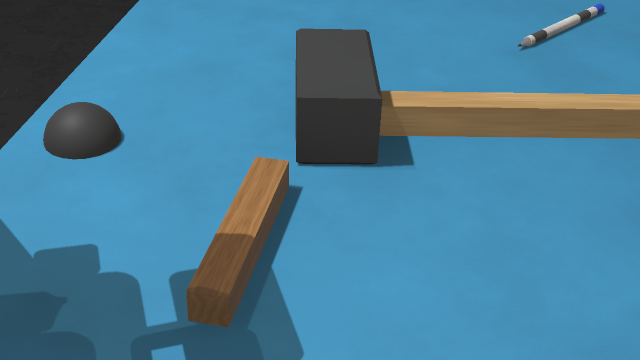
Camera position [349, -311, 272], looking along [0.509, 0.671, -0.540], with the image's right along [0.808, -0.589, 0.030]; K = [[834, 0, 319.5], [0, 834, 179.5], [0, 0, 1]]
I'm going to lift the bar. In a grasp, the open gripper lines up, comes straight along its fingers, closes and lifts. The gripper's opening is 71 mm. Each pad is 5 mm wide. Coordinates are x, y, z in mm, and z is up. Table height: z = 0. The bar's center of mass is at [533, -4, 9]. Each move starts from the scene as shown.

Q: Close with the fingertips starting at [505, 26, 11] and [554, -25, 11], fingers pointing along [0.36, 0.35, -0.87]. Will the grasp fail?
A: No

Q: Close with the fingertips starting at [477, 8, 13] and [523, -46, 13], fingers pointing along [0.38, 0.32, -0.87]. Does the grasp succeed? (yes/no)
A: yes

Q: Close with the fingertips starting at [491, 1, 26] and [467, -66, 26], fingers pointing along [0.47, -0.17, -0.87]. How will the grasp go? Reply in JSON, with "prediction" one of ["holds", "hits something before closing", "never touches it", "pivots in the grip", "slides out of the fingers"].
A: {"prediction": "never touches it"}

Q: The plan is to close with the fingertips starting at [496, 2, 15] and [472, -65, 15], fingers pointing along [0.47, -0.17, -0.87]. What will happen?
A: It slips out as the fingers close.

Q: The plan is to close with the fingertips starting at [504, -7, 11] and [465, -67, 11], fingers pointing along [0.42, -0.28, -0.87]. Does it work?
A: No

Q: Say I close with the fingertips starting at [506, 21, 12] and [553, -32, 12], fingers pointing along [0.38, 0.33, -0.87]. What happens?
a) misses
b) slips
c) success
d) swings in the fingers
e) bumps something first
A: c

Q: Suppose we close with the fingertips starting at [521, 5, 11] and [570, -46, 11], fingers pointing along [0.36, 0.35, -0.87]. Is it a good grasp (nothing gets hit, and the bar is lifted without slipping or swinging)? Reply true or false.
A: true

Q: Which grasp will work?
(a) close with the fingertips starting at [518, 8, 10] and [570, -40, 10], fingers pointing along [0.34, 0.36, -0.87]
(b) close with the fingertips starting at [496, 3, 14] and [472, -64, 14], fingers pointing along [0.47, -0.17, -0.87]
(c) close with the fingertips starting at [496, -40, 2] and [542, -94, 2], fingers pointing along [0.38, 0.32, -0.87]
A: (a)

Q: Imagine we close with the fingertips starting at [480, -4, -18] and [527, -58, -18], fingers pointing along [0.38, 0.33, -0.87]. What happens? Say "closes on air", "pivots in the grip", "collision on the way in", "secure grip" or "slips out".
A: collision on the way in
